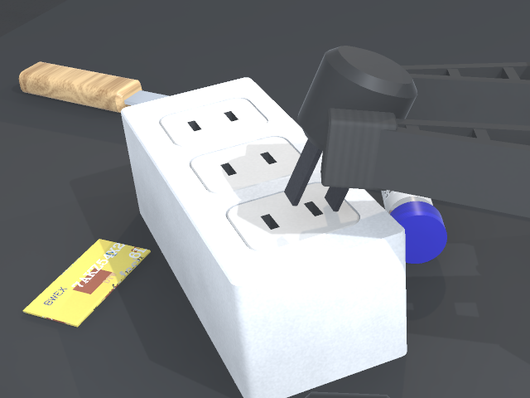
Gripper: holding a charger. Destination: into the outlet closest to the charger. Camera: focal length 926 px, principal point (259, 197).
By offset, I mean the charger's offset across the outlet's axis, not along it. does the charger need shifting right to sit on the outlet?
no
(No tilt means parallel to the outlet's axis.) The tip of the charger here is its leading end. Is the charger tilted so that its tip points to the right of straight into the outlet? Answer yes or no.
no
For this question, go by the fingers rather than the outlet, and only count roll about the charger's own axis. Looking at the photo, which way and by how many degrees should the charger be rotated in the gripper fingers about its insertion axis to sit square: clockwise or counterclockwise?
clockwise, 22°
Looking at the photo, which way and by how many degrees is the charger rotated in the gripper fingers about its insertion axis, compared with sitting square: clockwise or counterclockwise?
counterclockwise, 22°
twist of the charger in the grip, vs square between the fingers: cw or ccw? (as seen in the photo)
ccw
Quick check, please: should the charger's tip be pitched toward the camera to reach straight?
No
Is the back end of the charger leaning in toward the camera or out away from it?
away
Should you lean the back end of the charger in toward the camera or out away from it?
toward
